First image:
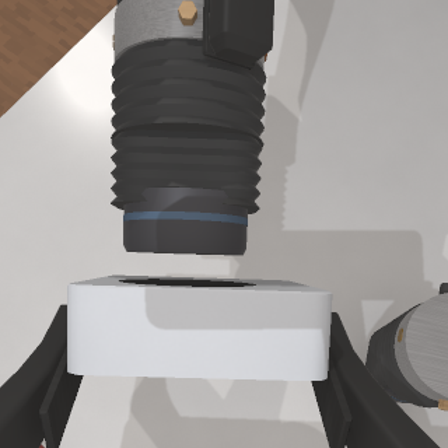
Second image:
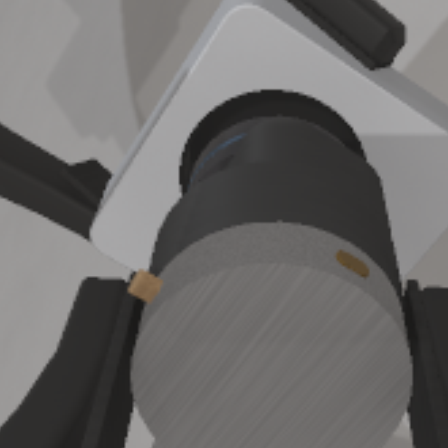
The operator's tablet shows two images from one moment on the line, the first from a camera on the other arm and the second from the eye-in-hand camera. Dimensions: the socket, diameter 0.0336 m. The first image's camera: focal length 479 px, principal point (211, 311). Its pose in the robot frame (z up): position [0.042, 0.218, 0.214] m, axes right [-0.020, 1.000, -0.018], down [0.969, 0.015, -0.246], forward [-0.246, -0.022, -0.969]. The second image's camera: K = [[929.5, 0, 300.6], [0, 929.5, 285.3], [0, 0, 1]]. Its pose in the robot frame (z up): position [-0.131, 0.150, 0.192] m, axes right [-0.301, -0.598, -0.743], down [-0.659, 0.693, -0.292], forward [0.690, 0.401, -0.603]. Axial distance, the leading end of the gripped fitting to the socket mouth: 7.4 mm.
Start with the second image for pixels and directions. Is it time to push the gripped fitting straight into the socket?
Yes. It's lined up and straight, so slide it straight in.
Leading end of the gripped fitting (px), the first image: (185, 253)
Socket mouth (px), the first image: (187, 282)
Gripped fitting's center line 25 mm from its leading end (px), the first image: (187, 153)
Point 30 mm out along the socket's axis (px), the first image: (190, 163)
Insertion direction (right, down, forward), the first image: [-0.03, 0.99, 0.11]
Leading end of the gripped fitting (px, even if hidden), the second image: (276, 194)
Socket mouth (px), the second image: (273, 180)
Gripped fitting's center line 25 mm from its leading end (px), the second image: (274, 265)
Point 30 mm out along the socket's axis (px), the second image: (271, 260)
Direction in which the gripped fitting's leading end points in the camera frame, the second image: [-0.01, -0.53, 0.85]
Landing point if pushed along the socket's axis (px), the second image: (276, 177)
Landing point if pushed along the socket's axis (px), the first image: (184, 282)

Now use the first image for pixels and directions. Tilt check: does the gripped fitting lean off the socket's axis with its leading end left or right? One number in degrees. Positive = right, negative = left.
0
